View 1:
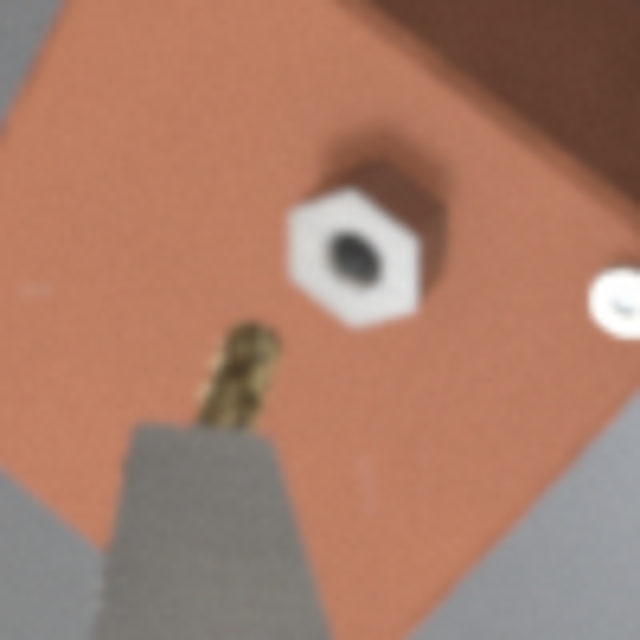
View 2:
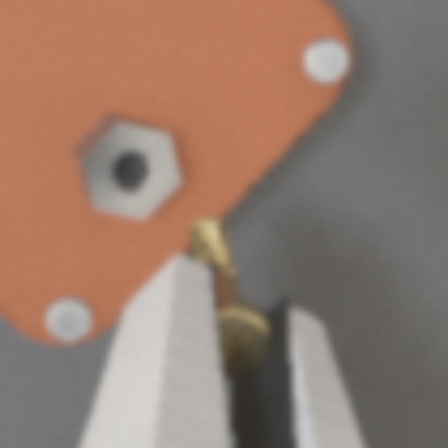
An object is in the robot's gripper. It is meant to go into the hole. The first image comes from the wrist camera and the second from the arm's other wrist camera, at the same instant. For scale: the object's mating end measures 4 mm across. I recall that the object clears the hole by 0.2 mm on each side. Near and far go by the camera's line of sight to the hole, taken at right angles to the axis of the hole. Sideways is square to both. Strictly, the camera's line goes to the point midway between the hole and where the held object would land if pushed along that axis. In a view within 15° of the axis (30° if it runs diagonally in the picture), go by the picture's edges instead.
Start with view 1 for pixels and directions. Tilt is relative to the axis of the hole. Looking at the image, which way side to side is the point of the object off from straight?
Left
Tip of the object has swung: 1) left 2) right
1
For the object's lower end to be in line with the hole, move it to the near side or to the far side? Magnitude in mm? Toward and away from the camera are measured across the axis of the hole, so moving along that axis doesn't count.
4.2 mm to the far side
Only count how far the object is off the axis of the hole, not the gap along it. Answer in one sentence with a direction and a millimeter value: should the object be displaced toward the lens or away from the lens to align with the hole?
It should be displaced 4.2 mm away from the lens.
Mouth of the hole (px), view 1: (352, 260)
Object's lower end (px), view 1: (254, 340)
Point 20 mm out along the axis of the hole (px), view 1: (222, 408)
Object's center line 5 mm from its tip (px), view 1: (236, 392)
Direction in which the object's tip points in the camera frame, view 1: [0.29, -0.53, 0.80]
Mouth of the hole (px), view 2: (132, 171)
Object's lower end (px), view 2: (208, 233)
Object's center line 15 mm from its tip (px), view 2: (222, 310)
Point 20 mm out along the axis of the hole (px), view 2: (179, 221)
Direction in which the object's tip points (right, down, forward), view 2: [-0.07, -0.28, 0.96]
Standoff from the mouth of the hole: 17.4 mm
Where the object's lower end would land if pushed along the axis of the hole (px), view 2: (164, 189)
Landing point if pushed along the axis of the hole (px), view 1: (366, 215)
